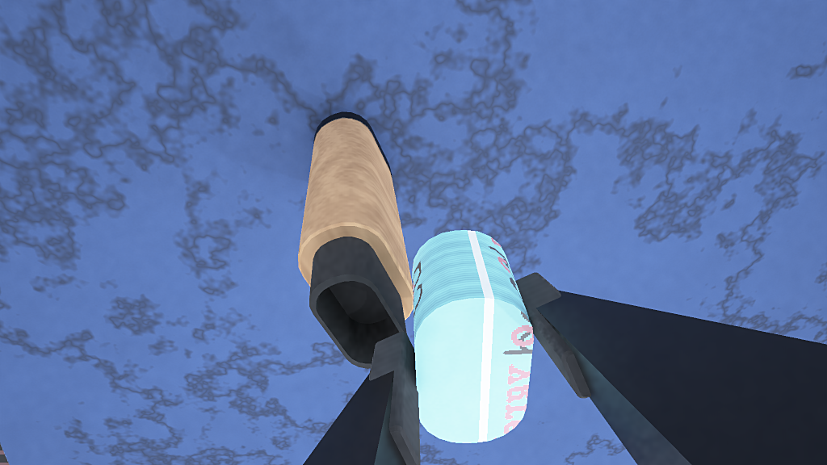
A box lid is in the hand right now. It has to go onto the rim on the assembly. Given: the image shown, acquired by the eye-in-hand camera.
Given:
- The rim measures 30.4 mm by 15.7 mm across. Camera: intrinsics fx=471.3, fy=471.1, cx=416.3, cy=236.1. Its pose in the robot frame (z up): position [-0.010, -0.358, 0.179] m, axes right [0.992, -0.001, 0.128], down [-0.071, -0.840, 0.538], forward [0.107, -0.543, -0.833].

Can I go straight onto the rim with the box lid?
No. Swing the box lid's back end 5 deg right and 5 deg away from the camera, pivoting on its leading end. Turn it 20 deg counterclockwise, as seen from its back end. Move the box lid 22.9 mm left and 4.4 mm away from the camera. Then push it straight on.
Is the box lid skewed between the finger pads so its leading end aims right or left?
right
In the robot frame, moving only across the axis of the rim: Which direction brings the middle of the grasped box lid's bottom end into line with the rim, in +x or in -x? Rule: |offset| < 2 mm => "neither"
-x
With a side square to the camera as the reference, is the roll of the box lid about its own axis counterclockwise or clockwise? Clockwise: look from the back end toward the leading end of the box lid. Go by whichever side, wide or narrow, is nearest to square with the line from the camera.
clockwise
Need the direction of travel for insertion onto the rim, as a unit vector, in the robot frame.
[0.00, 0.00, -1.00]
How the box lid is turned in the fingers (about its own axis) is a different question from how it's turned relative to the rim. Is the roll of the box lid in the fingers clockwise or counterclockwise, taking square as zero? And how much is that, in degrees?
21 deg clockwise
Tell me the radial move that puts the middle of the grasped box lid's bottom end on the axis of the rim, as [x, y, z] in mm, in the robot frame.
[-22.2, -7.1, 0.0]
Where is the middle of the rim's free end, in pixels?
x=361, y=325
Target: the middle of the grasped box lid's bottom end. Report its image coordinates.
x=459, y=298
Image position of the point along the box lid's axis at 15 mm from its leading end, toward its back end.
x=467, y=344
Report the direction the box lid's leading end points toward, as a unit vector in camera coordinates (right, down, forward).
[-0.03, -0.48, 0.88]
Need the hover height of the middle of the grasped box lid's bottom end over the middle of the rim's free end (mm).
2.0
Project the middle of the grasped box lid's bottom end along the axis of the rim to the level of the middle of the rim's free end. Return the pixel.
x=457, y=293
